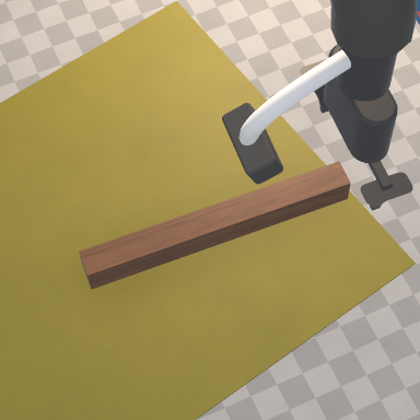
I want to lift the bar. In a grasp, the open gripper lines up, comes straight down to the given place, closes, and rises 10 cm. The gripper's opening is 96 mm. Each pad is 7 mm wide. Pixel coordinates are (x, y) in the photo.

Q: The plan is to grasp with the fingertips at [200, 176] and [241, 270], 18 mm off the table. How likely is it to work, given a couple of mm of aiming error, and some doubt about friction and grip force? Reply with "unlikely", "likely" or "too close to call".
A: likely
